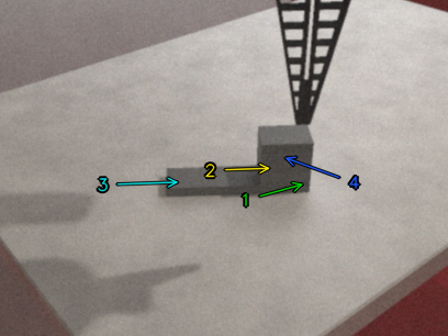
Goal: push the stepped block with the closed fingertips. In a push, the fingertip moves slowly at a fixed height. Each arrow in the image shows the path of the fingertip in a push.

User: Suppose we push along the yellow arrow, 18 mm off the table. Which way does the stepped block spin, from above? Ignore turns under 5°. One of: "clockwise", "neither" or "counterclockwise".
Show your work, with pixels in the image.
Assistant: The push goes from [225, 169] to [268, 168].
In the image, it goes mostly right.
The center of mass is at [264, 165].
The push's line passes through the center of mass.
Pushing right, through the center of mass, slides it with almost no turn.
Answer: neither
